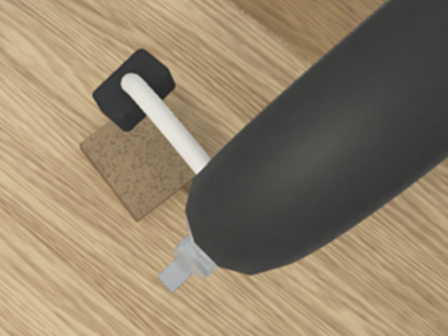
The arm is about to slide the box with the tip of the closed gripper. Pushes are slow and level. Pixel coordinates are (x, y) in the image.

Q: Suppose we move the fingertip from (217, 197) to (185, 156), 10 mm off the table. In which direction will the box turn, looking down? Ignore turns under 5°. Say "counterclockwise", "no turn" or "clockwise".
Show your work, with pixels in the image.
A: In the image, it goes mostly up.
The center of mass is at (146, 154).
The push's line passes right of the center of mass.
Pushing up, right of the center of mass, turns it counterclockwise.
Answer: counterclockwise
